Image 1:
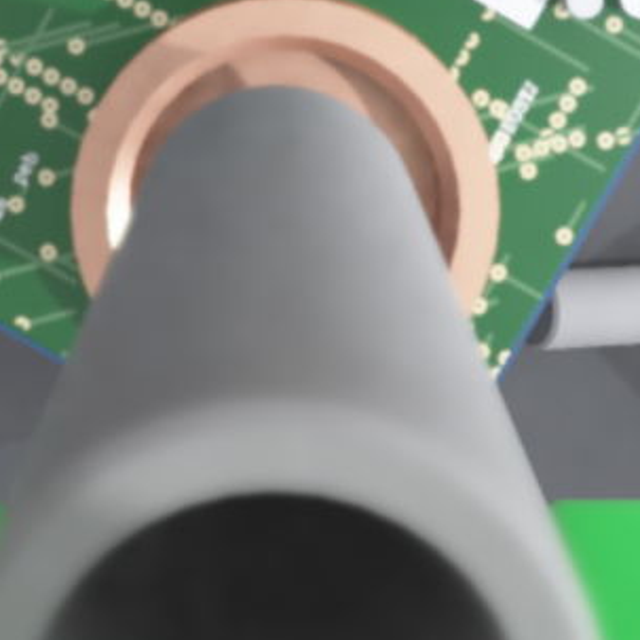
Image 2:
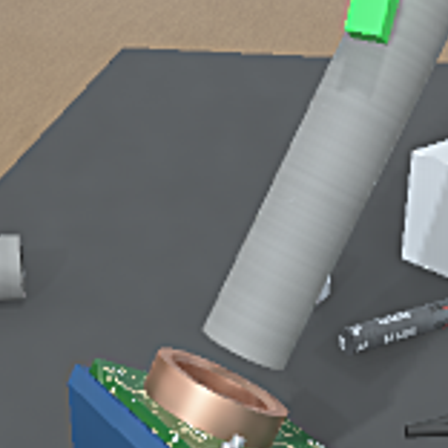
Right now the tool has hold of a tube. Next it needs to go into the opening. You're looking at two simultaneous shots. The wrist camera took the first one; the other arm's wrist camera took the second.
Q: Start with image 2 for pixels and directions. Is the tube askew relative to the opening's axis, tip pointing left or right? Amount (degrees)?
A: 0°
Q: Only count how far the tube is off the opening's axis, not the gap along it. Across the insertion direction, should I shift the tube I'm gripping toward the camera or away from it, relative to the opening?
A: I should shift it toward the camera.
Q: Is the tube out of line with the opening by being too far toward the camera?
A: No
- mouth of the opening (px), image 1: [284, 210]
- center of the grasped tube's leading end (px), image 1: [276, 224]
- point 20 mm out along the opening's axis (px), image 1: [285, 246]
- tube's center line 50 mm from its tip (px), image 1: [276, 346]
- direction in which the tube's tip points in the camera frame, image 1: [0.00, -0.08, 1.00]
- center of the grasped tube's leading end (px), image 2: [243, 349]
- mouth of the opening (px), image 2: [223, 381]
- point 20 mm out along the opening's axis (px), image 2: [252, 324]
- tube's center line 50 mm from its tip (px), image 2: [315, 200]
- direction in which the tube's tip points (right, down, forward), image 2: [-0.43, 0.87, 0.22]
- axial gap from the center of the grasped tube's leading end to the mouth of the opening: 11.8 mm
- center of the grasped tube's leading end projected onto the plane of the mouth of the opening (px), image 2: [226, 382]
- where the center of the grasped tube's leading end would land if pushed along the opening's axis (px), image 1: [276, 204]
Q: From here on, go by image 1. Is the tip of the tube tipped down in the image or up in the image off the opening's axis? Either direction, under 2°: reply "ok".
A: ok
